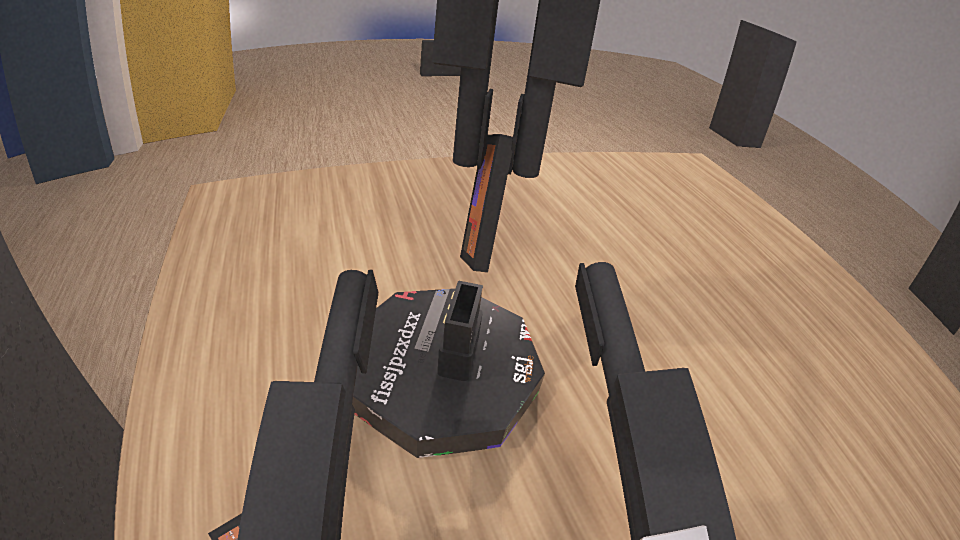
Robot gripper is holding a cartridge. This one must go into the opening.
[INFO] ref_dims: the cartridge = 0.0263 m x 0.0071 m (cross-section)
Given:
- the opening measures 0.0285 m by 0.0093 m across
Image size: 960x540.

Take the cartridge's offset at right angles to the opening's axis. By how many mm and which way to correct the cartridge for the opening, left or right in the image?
2 mm left
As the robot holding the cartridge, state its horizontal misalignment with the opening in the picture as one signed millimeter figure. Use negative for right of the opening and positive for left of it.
-2 mm
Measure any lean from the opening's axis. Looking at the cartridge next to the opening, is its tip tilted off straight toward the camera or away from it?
Its tip is tilted off toward the camera.
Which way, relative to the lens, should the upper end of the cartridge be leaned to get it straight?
Toward the lens
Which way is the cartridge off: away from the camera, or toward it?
away
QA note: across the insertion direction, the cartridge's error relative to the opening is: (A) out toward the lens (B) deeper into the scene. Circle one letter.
B
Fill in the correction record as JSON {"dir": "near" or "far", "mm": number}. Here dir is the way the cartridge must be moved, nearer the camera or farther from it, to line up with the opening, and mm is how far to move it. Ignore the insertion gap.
{"dir": "near", "mm": 1}
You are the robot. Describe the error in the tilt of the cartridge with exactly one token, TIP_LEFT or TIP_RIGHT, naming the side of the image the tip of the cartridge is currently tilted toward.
TIP_LEFT
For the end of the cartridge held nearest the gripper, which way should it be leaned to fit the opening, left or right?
left
